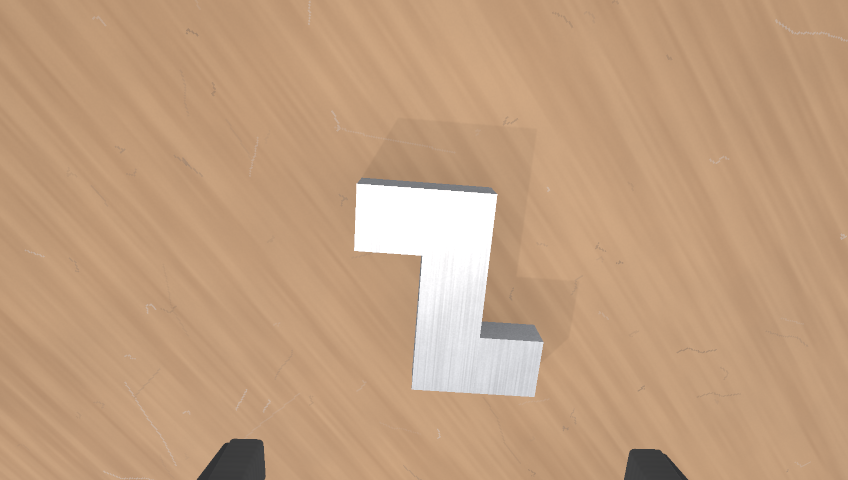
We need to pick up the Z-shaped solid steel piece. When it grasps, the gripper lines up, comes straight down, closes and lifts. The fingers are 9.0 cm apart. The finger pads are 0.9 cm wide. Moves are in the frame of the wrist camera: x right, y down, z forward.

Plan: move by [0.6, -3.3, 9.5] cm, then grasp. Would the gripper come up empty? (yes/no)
no

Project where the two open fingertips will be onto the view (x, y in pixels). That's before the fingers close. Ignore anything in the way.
[351, 285] and [547, 292]
